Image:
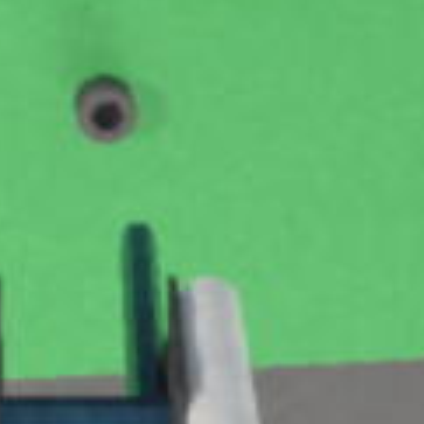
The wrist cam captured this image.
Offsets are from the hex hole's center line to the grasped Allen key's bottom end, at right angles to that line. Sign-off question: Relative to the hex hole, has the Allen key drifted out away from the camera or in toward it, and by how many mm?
In toward the camera, 3.8 mm

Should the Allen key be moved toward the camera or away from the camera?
away from the camera

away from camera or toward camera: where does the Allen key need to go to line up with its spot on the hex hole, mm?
away from camera, 3.8 mm

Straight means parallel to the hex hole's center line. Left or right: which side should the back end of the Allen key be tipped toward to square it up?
Right
